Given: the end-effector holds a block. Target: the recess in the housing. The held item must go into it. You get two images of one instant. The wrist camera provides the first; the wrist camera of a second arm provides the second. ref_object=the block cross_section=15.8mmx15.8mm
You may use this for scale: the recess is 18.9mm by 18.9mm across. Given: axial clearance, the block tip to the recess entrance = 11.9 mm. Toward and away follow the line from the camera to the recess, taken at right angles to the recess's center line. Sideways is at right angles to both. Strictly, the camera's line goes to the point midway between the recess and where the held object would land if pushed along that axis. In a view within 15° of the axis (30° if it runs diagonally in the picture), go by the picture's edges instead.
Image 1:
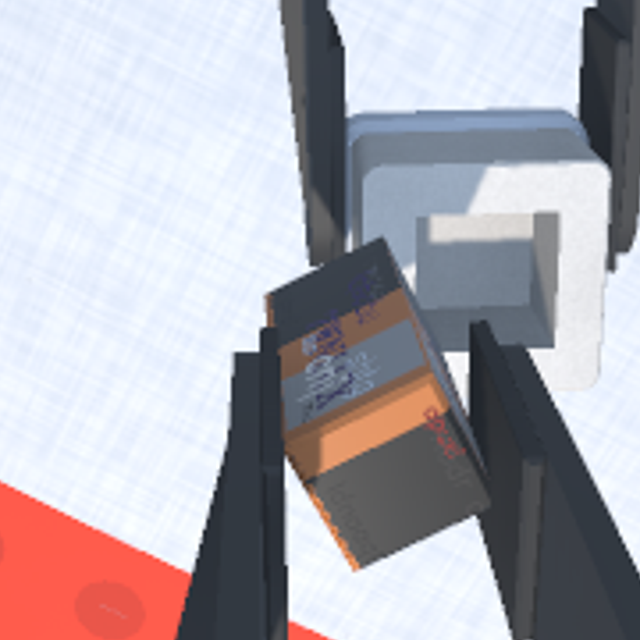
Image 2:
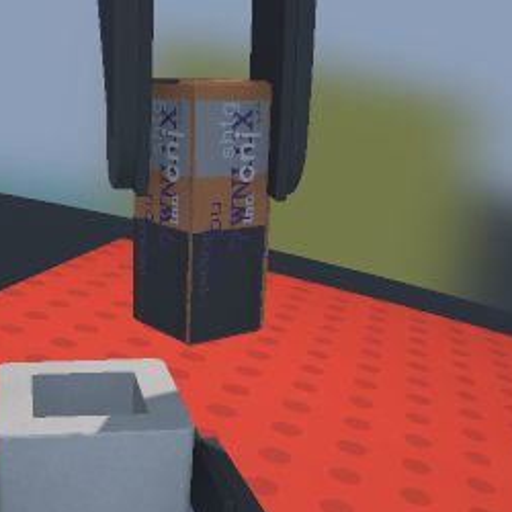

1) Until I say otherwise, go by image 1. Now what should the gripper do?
Turn the block 26° clockwise, as seen from its back end. Shift the block 17.2 mm right and 7.4 mm away from the camera. Then guide it straight in.
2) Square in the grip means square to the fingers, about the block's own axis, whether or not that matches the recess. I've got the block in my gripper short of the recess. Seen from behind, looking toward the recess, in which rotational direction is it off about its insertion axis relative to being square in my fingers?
Counter-clockwise
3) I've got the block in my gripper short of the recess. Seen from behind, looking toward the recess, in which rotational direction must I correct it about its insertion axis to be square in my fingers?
Clockwise
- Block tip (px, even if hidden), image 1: (352, 317)
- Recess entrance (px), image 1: (487, 283)
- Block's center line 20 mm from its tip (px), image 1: (369, 386)
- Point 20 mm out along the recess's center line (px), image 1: (518, 343)
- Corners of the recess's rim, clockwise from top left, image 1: (415, 216), (560, 211), (554, 347), (414, 354)
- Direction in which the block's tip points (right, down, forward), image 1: [-0.02, -0.35, 0.94]
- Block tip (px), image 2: (197, 326)
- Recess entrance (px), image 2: (86, 392)
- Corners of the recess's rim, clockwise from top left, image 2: (31, 374), (133, 371), (149, 413), (33, 417)
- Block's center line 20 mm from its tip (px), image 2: (201, 209)
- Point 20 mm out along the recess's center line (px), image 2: (86, 280)
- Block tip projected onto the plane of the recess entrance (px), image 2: (194, 391)
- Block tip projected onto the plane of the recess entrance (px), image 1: (343, 283)
